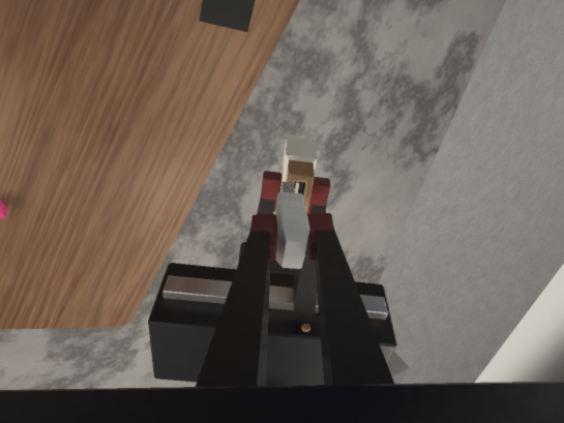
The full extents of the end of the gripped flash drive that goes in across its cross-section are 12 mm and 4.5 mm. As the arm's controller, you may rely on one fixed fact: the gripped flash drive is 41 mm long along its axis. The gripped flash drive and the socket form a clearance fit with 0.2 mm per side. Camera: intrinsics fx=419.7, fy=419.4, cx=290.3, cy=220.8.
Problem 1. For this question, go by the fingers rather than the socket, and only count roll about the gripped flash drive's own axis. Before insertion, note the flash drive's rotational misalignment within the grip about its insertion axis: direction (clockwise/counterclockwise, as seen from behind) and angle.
Clockwise, 9°
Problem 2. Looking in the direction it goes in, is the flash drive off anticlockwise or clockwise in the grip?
clockwise
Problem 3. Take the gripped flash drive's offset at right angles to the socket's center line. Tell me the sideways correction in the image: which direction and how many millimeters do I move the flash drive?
Right, 5 mm
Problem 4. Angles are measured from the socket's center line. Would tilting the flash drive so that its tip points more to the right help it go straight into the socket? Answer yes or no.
yes
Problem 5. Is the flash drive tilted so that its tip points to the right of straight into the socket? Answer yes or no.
no
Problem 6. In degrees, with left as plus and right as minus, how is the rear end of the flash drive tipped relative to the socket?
-5°
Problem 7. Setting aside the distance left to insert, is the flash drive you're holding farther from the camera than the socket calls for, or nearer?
Nearer
